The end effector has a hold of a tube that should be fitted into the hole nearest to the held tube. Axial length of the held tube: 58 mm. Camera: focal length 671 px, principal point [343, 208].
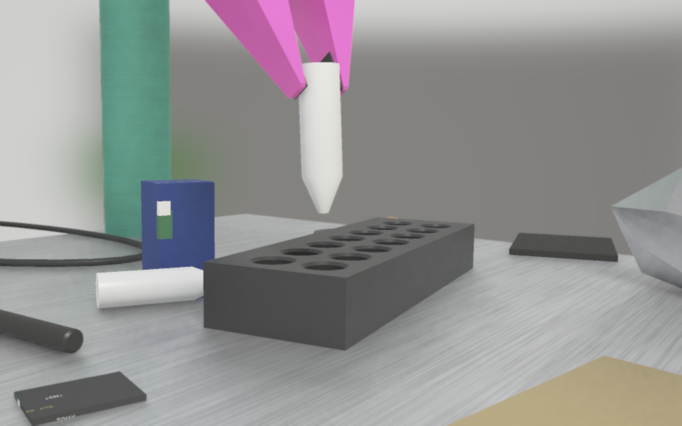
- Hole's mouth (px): [324, 265]
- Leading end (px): [323, 212]
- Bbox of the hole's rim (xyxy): [303, 261, 345, 269]
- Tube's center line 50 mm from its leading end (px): [319, 86]
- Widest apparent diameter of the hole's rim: 42 px
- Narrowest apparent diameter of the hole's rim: 8 px
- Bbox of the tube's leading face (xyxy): [318, 212, 328, 213]
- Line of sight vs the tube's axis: 84 degrees
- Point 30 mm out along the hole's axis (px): [325, 191]
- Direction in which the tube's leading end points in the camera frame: [0.03, 0.99, 0.10]
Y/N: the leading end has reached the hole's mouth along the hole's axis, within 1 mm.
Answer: No
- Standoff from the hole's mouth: 21.6 mm
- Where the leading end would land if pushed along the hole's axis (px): [322, 265]
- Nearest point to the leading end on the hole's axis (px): [325, 212]
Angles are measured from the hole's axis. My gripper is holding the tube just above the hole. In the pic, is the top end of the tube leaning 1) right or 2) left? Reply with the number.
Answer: 2
